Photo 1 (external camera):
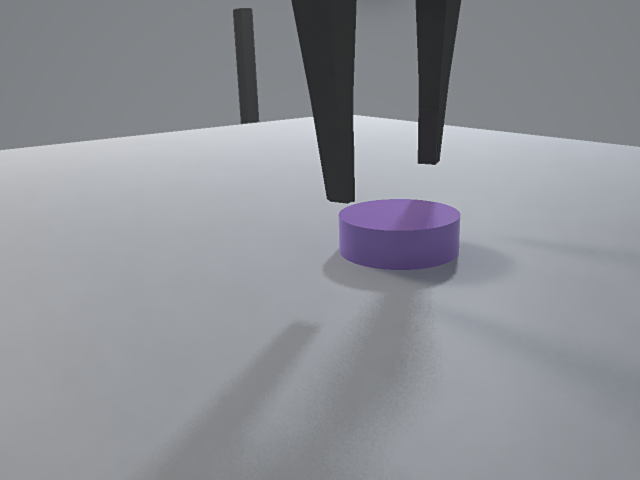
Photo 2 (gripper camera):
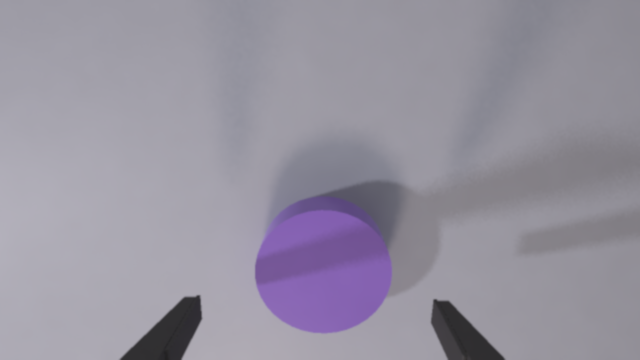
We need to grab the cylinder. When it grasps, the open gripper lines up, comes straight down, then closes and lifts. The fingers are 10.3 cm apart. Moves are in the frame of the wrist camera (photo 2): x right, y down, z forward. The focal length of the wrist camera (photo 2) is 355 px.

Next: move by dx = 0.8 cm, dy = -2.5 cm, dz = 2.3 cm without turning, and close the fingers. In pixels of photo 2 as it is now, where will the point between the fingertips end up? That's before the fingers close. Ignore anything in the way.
[333, 243]

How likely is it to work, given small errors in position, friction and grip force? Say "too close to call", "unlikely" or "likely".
likely

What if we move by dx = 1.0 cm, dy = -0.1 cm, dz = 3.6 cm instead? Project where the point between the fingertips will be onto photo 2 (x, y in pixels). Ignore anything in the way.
[335, 283]

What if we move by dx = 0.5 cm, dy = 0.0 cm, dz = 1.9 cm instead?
[327, 295]

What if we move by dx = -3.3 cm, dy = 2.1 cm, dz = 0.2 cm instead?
[244, 354]

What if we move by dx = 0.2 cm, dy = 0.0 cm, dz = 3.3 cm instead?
[321, 286]

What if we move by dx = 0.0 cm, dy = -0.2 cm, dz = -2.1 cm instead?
[316, 323]
